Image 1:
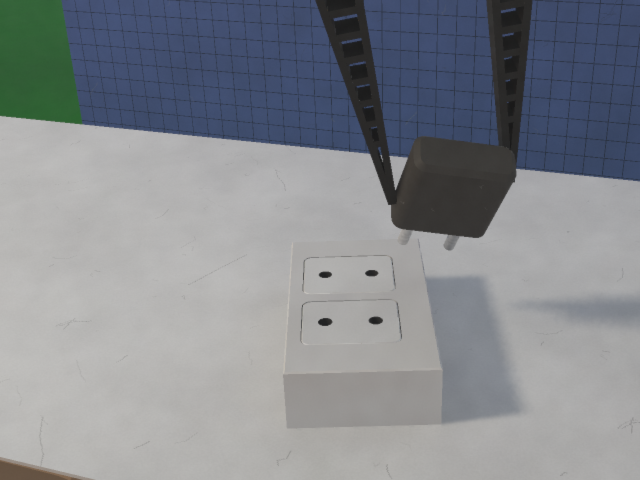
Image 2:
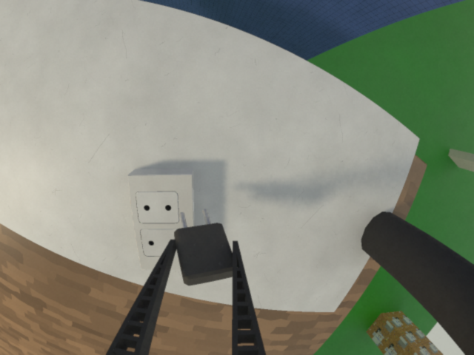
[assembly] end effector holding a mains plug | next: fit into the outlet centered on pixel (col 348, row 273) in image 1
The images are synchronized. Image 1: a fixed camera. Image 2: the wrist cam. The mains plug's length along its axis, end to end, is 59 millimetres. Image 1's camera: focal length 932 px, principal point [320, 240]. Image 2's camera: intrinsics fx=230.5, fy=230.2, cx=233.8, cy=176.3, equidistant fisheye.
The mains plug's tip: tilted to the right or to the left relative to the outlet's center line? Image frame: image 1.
left
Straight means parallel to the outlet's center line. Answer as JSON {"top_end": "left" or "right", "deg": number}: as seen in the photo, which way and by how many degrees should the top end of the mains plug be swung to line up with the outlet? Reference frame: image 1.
{"top_end": "left", "deg": 12}
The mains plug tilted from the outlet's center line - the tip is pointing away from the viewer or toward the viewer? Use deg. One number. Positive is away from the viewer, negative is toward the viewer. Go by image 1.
29
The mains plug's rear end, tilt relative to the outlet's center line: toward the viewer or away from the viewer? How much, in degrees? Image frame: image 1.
toward, 29°
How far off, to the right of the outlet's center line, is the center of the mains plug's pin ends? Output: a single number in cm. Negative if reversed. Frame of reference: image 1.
3.13
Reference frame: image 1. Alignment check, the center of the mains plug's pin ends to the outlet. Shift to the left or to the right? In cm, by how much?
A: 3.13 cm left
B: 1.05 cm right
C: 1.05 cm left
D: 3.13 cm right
A
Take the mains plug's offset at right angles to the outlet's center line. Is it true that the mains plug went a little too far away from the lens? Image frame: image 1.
Yes
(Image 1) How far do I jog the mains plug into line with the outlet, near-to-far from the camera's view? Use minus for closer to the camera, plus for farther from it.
-2.8 mm
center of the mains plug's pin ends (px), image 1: [425, 243]
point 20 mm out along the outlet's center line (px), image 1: [347, 230]
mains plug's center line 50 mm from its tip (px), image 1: [459, 170]
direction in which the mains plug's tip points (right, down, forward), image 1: [-0.15, 0.53, 0.83]
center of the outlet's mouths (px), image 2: [157, 207]
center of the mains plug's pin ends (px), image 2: [193, 211]
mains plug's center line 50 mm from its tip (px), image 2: [208, 267]
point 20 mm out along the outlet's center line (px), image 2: [153, 217]
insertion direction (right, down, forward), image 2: [-0.15, -0.24, 0.96]
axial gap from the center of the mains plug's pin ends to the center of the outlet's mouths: 1.23 cm
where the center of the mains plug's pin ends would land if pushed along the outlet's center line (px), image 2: [193, 206]
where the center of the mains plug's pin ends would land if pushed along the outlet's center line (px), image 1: [425, 270]
